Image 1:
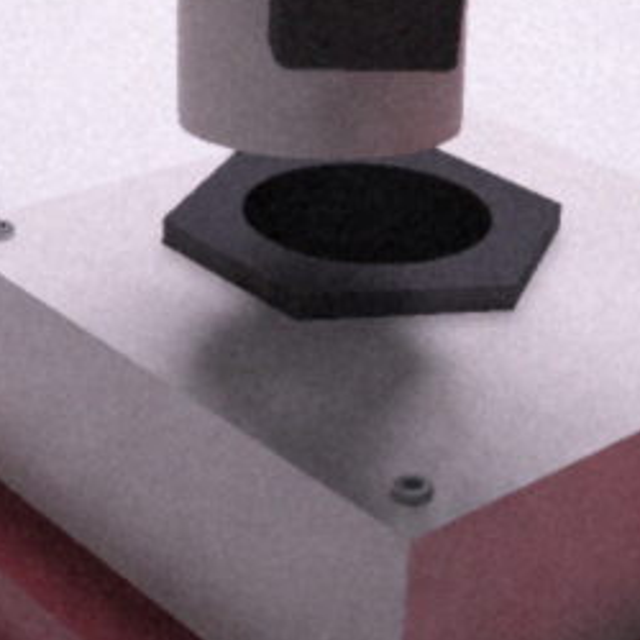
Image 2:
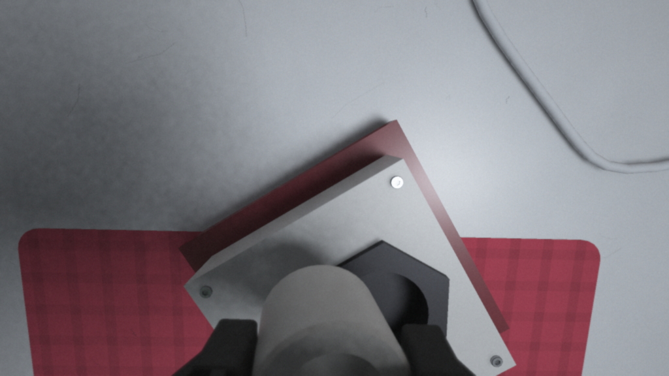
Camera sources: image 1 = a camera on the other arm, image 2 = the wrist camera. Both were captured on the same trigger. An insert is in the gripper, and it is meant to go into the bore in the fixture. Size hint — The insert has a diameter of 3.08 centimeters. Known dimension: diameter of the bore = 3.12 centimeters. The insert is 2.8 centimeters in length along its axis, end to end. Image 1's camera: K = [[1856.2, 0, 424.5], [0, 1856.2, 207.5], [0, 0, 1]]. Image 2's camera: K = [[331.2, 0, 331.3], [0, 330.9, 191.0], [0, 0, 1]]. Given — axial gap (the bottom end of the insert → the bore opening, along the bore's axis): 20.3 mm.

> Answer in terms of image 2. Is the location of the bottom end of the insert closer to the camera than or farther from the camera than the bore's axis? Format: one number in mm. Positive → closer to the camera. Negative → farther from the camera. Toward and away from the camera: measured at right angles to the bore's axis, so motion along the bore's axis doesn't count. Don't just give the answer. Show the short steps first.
Image 2: leading end at (319, 320), bore at (382, 316)
Image 1: leading end at (320, 120), bore at (367, 211)
Let g be the gap along the axis, d the offset away from image 2's camera, and s the offset to the right in image 2
s ≈ -18.5 mm
In image 2 it looks -3.7 mm out along the axis: 0.52 g + 0.85 d + 0.13 s = -3.7
In image 1 it looks 9.5 mm out along the axis: 0.91 g + 0.16 d + 0.37 s = 9.5
Solving: g = 20.4 mm, d = -14.0 mm
Answer: 14.0
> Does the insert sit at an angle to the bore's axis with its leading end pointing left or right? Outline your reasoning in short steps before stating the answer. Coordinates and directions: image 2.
Leading end at (319, 320)
20 mm back along its center line: (328, 371)
If it were straight, that would be at (317, 372)
The difference has a component of 10.8 px right
At about 4.83 px/mm, that's 10.8 / 4.83 = 2.2 mm
Its back end leans asin(2.2 / 20) = 6° that way, so its leading end points left
Answer: left
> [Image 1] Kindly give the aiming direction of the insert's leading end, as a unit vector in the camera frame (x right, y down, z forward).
[-0.04, 0.95, 0.30]
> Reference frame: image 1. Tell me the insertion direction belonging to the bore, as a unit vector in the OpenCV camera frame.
[-0.07, 0.91, 0.40]
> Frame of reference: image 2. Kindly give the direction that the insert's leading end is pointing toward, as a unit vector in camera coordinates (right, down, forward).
[-0.13, -0.15, 0.98]
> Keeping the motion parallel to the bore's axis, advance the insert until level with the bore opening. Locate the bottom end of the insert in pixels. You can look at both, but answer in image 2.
(320, 286)
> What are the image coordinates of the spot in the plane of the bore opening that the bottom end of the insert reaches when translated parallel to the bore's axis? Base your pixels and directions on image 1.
(312, 288)
